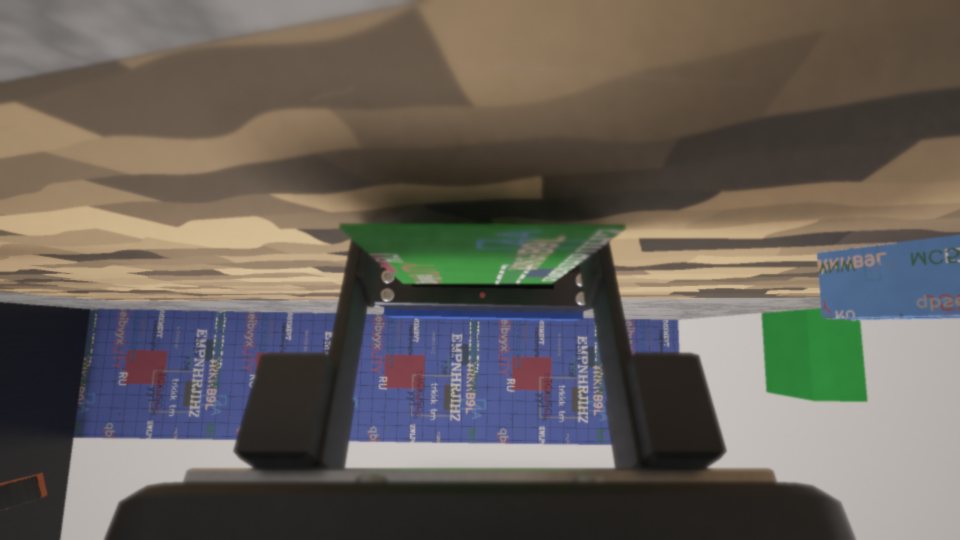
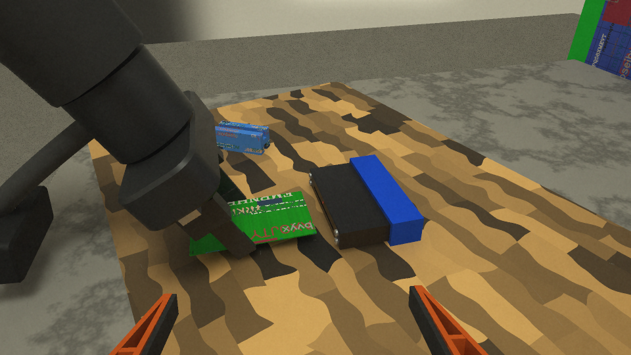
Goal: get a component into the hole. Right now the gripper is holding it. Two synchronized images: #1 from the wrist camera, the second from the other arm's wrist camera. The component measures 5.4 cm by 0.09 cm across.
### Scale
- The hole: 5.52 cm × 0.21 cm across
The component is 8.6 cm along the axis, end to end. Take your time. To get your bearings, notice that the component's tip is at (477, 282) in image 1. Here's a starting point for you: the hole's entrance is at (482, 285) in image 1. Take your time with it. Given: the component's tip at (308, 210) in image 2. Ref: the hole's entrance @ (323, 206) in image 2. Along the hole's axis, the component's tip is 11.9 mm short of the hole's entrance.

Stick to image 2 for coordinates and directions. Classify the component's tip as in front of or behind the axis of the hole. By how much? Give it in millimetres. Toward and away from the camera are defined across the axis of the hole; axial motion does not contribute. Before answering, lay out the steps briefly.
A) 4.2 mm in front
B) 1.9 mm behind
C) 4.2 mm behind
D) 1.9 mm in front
Tip at (308, 210), hole at (323, 206)
Gap along the axis ≈ 11.9 mm
Pushed straight in, it lands at (323, 208)
Its miss has a component of 0.5 px toward the viewer
Scale that way ≈ 0.27 px/mm
Offset = 0.5 / 0.27 = 1.9 mm
Final answer: D
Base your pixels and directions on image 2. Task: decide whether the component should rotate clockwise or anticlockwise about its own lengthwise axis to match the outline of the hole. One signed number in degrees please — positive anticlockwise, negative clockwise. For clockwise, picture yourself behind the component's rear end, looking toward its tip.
-1
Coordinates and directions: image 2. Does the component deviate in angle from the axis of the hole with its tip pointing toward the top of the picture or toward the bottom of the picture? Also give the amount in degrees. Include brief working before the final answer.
Tip at (308, 210)
50 mm back along its center line: (241, 221)
If it were straight, that would be at (241, 222)
The difference has a component of 0.1 px toward the top of the picture
At about 1.38 px/mm, that's 0.1 / 1.38 = 0.1 mm
Its rear end leans asin(0.1 / 50) = 0° that way
Final answer: 0°
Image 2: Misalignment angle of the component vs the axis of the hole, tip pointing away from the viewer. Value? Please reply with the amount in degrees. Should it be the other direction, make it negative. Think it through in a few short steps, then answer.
If it were straight, the component would be seen about 80° from end-on
It's seen about 81° from end-on
Its rear end leans 81 - 80 = 1° away from the viewer, so its tip points toward the viewer
Final answer: -1
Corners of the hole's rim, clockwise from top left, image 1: (412, 281), (553, 283), (553, 289), (411, 286)
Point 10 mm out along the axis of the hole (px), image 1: (482, 282)
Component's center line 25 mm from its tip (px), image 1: (478, 272)
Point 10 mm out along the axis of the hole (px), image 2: (310, 209)
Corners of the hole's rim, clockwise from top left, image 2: (314, 186), (333, 228), (333, 230), (314, 188)
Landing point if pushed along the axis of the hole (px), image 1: (477, 285)
